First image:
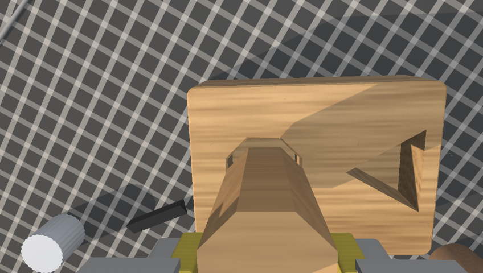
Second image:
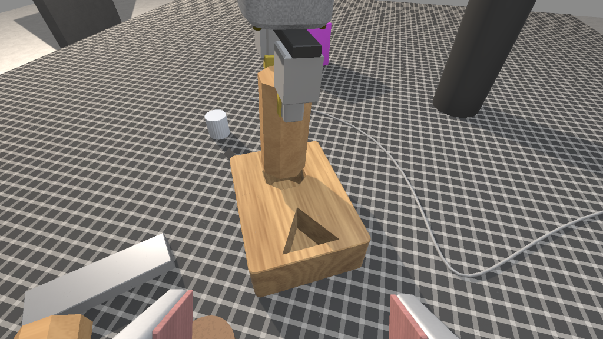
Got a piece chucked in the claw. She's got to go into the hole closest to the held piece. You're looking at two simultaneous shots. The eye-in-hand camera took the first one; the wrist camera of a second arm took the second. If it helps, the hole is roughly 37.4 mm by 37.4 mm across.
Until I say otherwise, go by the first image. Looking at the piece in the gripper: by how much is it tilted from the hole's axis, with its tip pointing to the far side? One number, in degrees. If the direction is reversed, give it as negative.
4

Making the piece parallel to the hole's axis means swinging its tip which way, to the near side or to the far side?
near side

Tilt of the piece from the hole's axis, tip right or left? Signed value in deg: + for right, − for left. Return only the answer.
0

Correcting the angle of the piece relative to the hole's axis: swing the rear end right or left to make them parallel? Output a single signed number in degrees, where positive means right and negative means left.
0
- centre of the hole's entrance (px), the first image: [263, 173]
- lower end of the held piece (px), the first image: [265, 184]
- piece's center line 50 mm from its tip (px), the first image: [265, 227]
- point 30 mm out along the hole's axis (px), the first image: [264, 196]
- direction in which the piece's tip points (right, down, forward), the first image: [0.06, -0.17, 0.98]
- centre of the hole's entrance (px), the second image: [284, 172]
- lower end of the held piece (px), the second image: [283, 163]
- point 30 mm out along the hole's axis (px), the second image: [283, 147]
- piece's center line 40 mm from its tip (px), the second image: [284, 126]
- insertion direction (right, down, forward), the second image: [-0.01, 0.72, 0.70]
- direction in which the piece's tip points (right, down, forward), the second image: [-0.07, 0.73, 0.68]
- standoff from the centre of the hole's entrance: 13 mm
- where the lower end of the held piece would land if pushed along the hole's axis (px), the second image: [283, 173]
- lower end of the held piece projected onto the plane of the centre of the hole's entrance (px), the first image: [265, 175]
